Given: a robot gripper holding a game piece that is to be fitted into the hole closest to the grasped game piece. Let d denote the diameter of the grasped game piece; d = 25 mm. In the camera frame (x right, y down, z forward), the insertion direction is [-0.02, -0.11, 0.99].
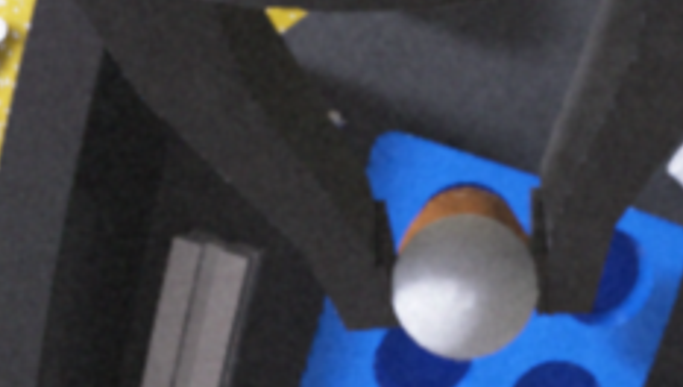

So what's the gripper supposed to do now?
It's lined up and straight, so guide it straight in.
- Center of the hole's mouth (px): (467,233)
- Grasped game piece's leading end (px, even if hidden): (467,246)
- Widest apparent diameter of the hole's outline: 103 px
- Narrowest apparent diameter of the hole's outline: 102 px
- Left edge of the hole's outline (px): (415,233)
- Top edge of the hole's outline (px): (466,181)
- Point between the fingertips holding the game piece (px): (466,289)
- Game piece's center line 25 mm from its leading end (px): (466,260)
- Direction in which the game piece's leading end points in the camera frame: [-0.02, -0.11, 0.99]
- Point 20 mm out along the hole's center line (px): (466,241)
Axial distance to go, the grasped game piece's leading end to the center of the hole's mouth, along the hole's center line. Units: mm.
Can't tell exactly from nearly end-on: about 14 to 38 mm. A side view would settle it.
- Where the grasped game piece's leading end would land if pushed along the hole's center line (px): (467,233)
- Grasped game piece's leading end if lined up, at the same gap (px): (466,245)
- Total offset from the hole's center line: 0 mm
